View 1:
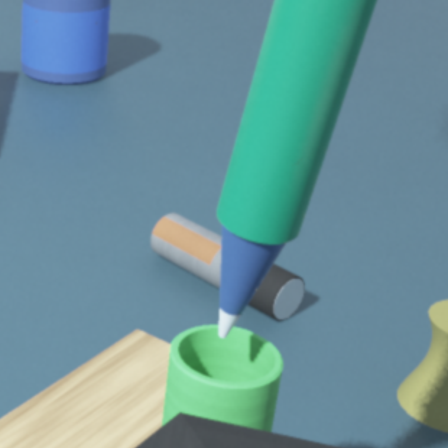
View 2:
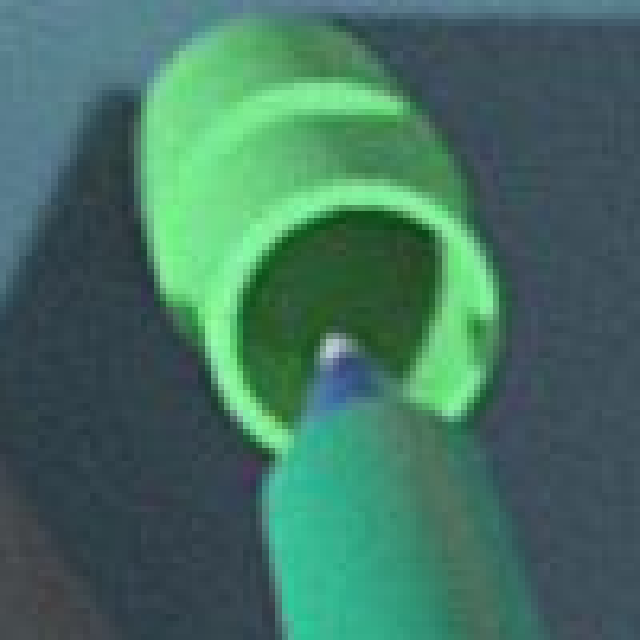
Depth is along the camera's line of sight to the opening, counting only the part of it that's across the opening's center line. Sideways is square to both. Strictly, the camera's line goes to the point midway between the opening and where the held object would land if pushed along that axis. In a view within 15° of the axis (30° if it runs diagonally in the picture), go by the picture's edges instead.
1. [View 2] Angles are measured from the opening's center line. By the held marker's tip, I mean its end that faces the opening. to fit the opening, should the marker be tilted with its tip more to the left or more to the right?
left
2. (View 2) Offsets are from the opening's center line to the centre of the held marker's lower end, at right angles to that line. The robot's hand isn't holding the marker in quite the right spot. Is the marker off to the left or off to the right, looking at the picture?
It's off to the left.
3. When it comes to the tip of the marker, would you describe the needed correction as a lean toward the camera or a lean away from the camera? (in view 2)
Away
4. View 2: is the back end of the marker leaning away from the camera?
yes
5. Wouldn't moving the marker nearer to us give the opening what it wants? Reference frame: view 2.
No
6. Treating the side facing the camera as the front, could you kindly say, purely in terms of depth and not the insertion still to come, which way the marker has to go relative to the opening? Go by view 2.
Toward the back
